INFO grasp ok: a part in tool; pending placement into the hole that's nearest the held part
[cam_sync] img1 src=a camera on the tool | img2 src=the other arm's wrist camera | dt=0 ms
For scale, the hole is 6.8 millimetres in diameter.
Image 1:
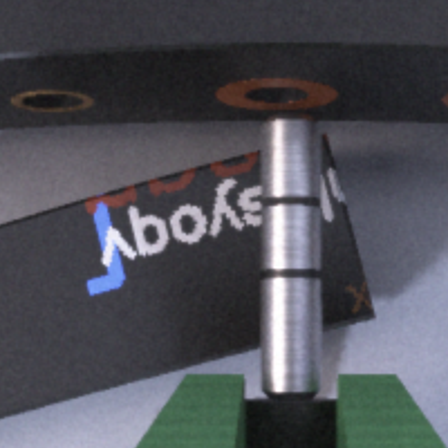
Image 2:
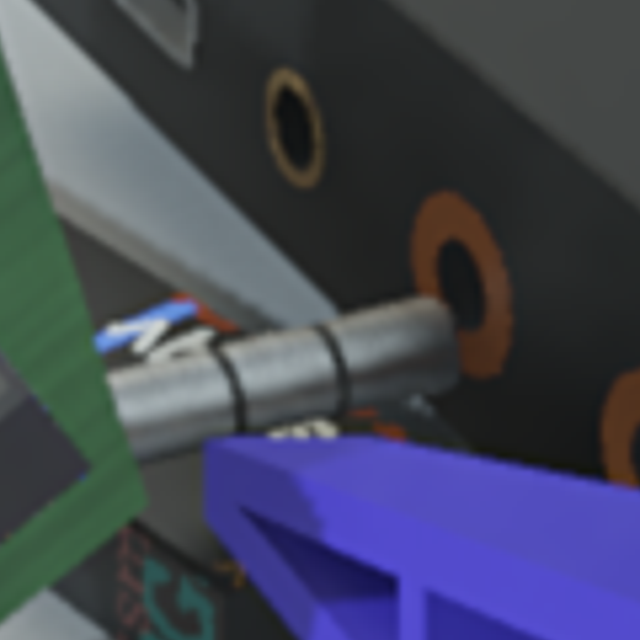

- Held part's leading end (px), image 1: (291, 117)
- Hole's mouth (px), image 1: (276, 94)
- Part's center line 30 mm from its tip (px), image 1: (291, 399)
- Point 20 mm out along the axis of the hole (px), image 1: (276, 285)
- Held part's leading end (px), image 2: (447, 340)
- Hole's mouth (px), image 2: (461, 284)
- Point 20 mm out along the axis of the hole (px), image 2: (191, 349)
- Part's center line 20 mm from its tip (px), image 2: (177, 406)
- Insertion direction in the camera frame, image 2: [0.94, -0.20, 0.27]
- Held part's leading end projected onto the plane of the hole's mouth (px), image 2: (470, 335)
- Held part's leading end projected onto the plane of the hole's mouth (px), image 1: (291, 102)

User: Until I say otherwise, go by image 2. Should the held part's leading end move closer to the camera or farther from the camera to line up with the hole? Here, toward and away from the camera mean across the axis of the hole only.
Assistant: Closer

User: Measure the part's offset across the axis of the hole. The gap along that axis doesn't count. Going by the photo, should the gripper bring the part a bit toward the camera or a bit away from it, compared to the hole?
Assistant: A bit toward the camera, 0.6 mm.
